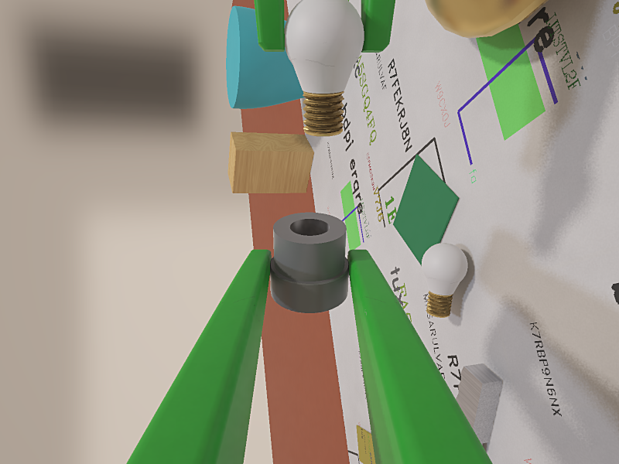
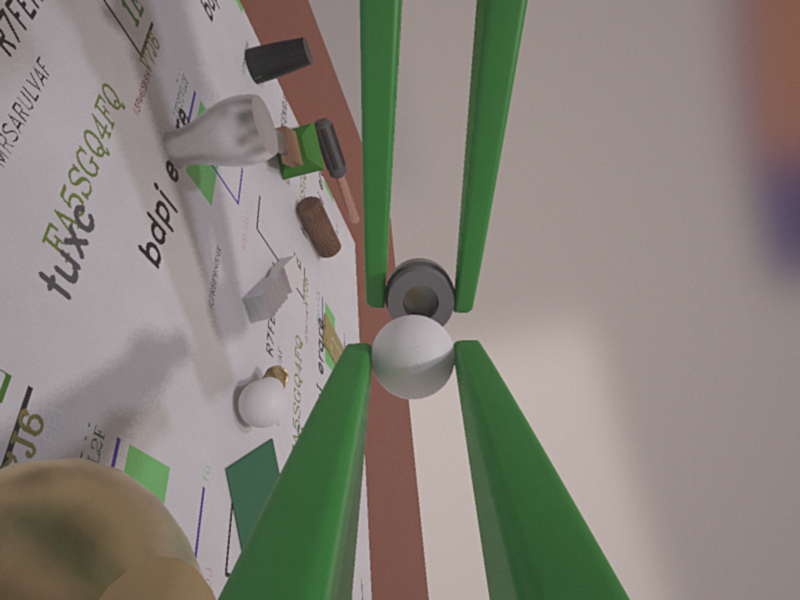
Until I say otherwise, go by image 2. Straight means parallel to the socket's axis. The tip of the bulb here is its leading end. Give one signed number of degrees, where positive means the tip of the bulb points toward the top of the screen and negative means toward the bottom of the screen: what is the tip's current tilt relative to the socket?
-1.8

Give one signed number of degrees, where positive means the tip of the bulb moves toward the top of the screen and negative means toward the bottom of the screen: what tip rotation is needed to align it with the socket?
1.8

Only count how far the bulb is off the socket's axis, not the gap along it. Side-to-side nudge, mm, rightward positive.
4 mm

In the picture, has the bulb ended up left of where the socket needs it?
Yes

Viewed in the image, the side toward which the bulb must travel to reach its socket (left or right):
Right

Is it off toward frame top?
No

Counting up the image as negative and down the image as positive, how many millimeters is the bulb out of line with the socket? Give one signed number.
+4 mm
